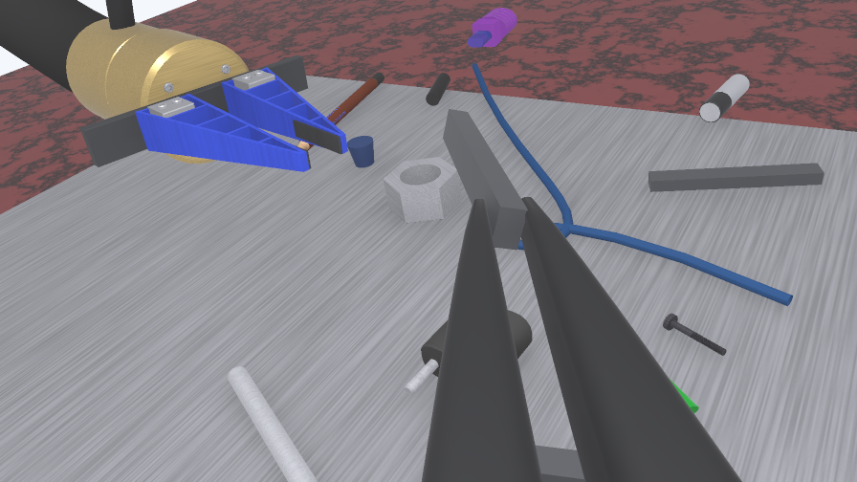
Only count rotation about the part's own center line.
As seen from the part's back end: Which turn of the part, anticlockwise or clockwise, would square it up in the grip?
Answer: anticlockwise
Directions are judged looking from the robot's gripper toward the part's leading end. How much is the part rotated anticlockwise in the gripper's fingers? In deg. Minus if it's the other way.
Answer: -13
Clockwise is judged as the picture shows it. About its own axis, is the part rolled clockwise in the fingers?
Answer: yes
